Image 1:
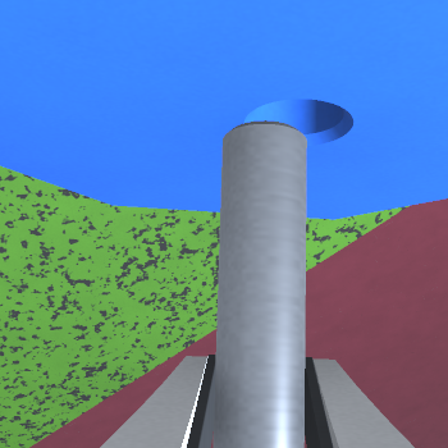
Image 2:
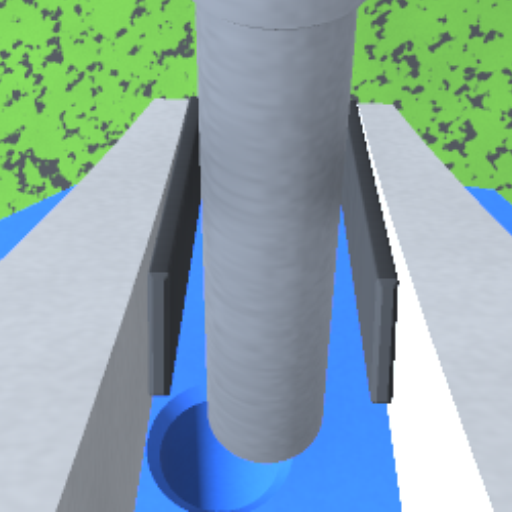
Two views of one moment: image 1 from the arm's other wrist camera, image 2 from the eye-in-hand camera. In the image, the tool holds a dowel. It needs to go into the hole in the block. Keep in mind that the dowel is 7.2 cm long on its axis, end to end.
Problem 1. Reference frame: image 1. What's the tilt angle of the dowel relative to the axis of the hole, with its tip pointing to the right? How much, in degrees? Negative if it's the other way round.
0
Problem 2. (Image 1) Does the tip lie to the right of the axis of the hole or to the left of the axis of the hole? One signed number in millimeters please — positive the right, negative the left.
-4.9
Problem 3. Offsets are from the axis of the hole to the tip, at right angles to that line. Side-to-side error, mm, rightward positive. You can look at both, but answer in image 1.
-4.9 mm
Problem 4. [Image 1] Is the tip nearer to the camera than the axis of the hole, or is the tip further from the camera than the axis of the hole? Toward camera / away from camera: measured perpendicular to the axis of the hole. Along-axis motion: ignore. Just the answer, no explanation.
further
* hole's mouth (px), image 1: [298, 124]
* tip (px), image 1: [264, 136]
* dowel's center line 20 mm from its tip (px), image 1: [262, 267]
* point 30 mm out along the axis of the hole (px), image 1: [296, 331]
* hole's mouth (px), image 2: [220, 446]
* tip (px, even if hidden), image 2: [265, 414]
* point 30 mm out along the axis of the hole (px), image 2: [216, 262]
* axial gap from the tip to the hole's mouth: 0.2 mm
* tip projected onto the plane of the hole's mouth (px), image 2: [265, 415]
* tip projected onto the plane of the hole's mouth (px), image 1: [264, 135]
